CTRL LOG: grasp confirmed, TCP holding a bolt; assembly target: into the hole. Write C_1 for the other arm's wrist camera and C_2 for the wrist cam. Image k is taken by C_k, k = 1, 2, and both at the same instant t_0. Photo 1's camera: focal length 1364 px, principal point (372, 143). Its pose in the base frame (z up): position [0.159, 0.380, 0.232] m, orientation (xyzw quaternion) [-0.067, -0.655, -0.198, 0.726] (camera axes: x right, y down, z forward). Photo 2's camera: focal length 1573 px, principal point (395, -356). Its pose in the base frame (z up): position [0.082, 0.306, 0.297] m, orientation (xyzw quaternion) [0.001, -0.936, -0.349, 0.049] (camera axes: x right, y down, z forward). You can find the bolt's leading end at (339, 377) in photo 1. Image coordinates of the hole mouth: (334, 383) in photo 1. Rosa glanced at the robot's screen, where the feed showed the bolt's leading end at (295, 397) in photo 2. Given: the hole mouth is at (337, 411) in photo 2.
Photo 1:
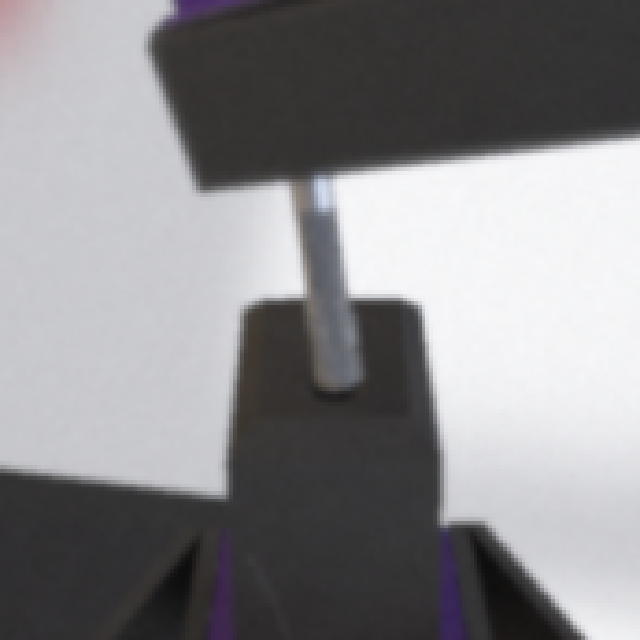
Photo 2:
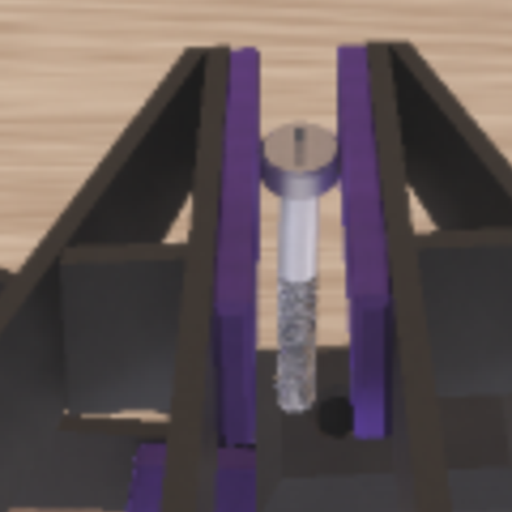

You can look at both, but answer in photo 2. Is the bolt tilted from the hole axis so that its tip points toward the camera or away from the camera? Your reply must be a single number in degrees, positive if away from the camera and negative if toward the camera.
-7

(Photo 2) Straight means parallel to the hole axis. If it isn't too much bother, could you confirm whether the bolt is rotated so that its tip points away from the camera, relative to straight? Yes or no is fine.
No
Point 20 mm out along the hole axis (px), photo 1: (331, 113)
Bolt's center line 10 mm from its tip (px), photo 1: (319, 241)
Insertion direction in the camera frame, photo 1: [0.00, 0.93, 0.38]
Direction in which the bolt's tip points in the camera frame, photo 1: [0.12, 0.93, 0.35]
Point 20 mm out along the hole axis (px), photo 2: (337, 230)
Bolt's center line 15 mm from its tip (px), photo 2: (298, 241)
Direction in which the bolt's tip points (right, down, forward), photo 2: [-0.04, 0.92, 0.38]
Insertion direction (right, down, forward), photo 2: [-0.02, 0.87, 0.49]
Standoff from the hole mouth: 2.4 mm
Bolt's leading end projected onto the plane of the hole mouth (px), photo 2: (296, 417)
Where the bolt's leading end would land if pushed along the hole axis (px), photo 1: (339, 408)

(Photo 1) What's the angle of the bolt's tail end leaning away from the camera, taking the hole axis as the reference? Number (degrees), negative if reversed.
2

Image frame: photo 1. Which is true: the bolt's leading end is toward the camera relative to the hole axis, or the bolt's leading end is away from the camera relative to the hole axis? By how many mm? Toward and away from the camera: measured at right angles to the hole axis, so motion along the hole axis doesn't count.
3.2 mm toward

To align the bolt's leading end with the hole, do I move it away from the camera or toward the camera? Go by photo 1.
Away

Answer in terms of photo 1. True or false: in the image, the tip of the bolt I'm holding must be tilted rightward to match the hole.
False

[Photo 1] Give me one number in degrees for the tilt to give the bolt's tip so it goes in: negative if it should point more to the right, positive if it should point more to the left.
+7°
